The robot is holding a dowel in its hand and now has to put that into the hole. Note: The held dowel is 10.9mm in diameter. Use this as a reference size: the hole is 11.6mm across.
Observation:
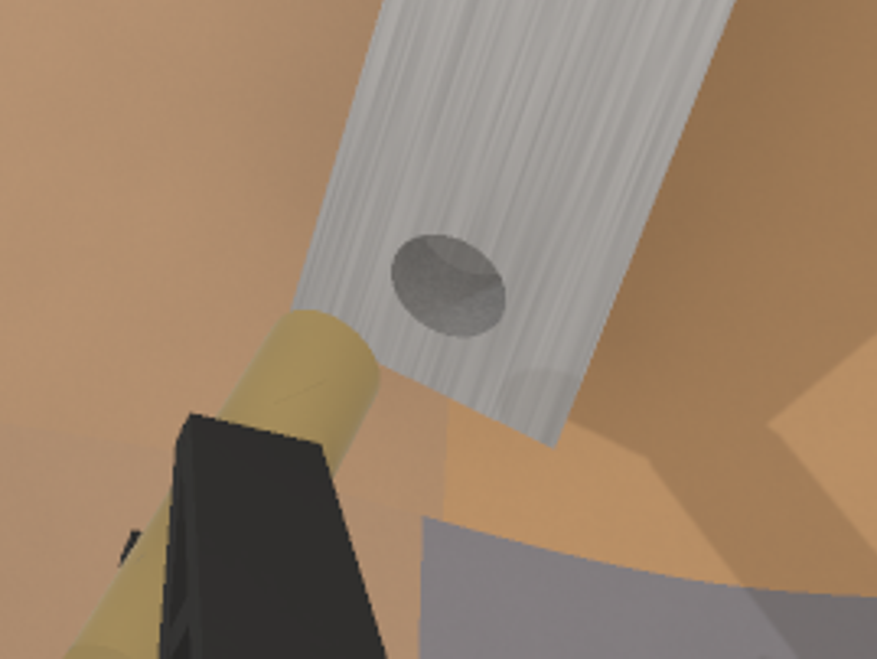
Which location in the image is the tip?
(323, 361)
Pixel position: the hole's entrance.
(447, 286)
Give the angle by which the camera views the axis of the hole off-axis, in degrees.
40°
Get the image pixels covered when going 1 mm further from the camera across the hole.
8.0
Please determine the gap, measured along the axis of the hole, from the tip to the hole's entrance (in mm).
16.9 mm
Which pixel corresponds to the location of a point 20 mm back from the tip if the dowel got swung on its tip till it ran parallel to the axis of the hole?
(241, 529)
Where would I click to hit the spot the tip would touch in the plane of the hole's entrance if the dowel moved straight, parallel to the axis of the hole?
(379, 247)
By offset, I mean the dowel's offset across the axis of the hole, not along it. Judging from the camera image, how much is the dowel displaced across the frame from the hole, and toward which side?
7.5 mm toward the left
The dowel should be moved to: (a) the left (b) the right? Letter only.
b
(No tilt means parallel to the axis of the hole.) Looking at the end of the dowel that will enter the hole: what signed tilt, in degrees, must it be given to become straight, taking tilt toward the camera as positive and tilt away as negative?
-3°
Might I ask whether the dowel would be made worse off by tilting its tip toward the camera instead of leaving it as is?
Yes
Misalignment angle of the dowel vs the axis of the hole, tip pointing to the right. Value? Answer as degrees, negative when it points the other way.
3
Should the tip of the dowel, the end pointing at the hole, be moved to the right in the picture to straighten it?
No
